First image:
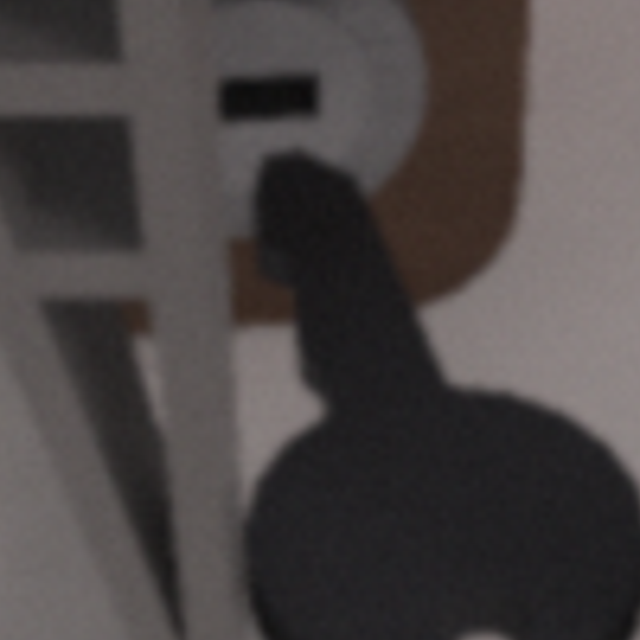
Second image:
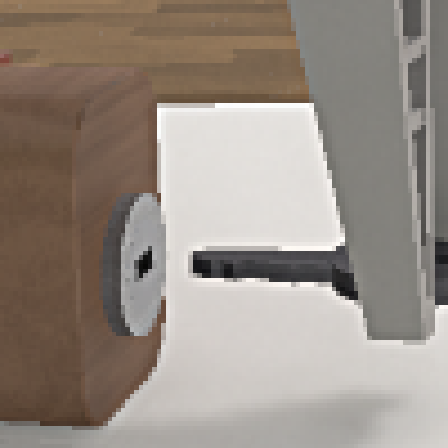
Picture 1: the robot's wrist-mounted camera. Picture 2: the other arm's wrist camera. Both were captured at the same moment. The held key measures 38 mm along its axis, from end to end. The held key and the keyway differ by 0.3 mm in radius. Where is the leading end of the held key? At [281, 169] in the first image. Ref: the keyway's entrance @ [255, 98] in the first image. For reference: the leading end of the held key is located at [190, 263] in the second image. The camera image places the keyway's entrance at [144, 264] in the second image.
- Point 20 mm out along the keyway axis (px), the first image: [295, 345]
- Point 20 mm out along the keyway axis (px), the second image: [285, 270]
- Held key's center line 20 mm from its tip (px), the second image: [338, 268]
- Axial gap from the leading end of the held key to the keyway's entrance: 6.4 mm
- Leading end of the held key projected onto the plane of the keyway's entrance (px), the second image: [146, 261]
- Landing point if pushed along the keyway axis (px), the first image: [268, 94]

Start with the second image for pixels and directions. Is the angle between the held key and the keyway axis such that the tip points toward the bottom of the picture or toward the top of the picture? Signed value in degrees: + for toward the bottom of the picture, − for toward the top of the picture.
1

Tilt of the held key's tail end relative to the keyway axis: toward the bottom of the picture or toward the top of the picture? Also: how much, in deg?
1° up

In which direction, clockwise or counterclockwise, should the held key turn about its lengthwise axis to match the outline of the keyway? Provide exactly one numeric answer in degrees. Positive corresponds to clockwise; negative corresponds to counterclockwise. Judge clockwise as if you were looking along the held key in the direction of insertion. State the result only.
1

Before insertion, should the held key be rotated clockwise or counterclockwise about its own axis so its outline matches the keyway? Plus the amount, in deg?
1° clockwise

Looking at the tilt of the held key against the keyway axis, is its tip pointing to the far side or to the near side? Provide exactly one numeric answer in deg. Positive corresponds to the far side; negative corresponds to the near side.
-10

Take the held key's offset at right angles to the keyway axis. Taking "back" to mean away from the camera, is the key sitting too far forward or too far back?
too far back

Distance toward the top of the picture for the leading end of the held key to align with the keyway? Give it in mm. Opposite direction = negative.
-0.4

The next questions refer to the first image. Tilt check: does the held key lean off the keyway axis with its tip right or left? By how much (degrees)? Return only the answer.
10° left

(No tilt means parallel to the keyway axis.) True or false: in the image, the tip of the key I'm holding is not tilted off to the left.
False
